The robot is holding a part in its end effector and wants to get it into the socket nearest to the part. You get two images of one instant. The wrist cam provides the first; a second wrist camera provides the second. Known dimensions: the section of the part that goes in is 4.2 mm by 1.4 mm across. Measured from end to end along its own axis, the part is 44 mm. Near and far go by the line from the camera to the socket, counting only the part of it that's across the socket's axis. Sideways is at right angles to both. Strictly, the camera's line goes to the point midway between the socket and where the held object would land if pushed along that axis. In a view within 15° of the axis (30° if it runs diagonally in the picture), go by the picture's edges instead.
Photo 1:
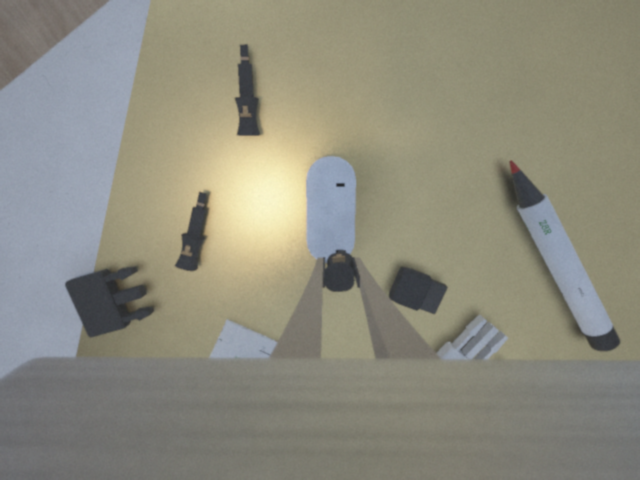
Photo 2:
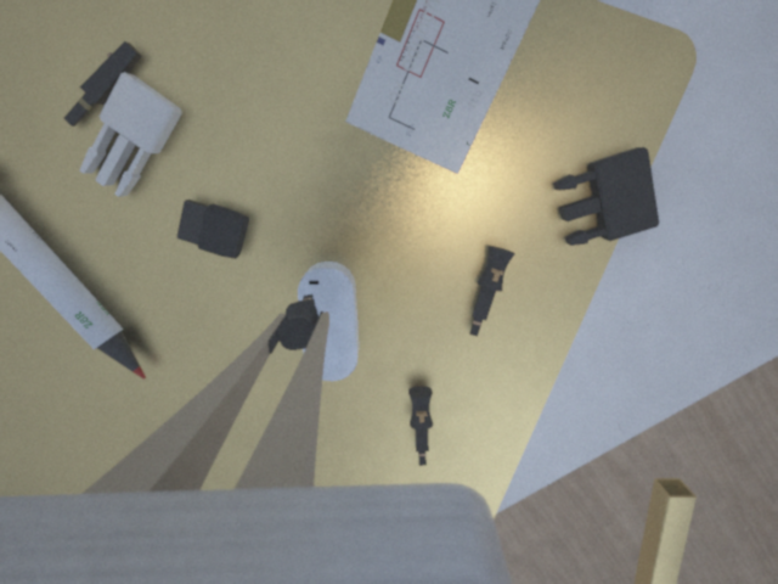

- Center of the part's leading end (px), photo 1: [342, 251]
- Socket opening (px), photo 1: [339, 251]
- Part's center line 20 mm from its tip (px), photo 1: [340, 261]
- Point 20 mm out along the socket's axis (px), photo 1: [341, 261]
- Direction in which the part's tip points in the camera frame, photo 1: [0.09, -0.21, 0.97]
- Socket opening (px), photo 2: [313, 282]
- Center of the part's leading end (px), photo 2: [308, 296]
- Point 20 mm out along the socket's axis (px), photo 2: [306, 295]
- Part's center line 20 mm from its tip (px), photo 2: [303, 311]
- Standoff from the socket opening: 11.4 mm
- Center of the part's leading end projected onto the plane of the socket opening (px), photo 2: [312, 288]
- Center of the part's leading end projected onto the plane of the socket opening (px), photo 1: [341, 246]
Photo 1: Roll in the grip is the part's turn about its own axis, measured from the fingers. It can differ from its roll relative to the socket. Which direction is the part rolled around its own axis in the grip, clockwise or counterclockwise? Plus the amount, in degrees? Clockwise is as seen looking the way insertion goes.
Can't tell exactly from this view: probably between 1 degree clockwise and 31 degrees counterclockwise. A closer look or another angle would help.
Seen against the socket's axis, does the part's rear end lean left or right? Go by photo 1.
Left
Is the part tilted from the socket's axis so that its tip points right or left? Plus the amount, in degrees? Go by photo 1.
4 degrees right
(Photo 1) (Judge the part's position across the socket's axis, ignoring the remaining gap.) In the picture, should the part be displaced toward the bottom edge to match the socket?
Yes
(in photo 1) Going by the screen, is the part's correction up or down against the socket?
The correction is down on the screen.
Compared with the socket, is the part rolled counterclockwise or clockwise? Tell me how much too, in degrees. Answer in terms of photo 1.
Hard to tell from this view: probably between 8 degrees clockwise and 24 degrees counterclockwise. I'd look again from closer, or from another side.
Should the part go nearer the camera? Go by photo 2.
Yes
